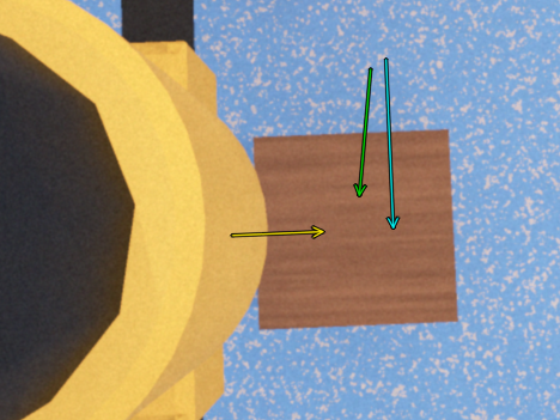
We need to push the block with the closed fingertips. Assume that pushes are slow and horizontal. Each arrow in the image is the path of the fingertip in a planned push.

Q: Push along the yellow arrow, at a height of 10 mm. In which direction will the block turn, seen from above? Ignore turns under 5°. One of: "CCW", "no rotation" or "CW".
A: no rotation

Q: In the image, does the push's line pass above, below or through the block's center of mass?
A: Through it

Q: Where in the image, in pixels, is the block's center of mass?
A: (356, 229)
